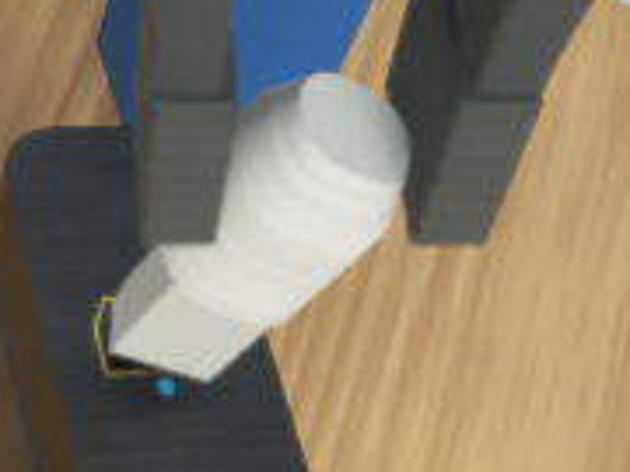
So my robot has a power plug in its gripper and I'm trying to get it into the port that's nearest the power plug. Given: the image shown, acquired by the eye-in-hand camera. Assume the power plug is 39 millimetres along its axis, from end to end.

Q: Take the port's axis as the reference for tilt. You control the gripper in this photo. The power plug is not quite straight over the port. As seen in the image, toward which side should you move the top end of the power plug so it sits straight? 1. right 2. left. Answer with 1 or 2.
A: 2

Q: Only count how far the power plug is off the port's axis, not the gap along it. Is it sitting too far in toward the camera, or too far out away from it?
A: Too far in toward the camera

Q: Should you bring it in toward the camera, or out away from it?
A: Out away from it

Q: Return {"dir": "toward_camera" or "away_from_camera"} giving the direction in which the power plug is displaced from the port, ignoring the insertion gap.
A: {"dir": "toward_camera"}

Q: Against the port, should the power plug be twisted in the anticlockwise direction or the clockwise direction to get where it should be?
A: anticlockwise
